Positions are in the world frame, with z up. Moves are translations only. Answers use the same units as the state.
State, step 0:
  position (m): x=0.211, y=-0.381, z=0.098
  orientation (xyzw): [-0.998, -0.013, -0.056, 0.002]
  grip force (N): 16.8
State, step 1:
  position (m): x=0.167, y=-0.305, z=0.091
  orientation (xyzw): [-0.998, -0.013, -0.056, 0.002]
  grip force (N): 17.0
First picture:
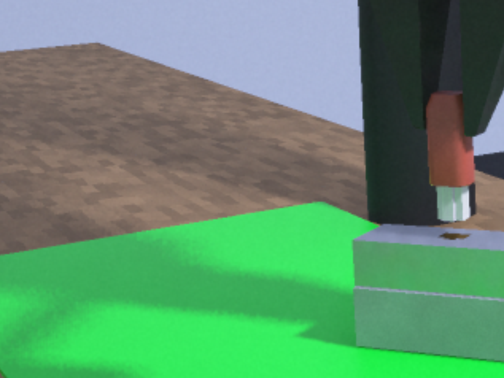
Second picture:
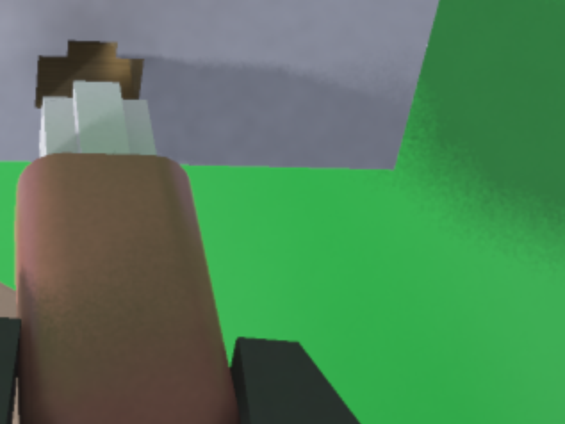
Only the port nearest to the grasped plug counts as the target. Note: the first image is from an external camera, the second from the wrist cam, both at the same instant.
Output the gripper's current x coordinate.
0.167
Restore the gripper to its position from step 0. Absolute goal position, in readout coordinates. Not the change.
x=0.211, y=-0.381, z=0.098
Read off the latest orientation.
[-0.998, -0.013, -0.056, 0.002]
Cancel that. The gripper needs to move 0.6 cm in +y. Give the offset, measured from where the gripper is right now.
x=0.000, y=0.006, z=0.000
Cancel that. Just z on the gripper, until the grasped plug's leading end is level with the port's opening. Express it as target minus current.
x=0.000, y=0.000, z=-0.007
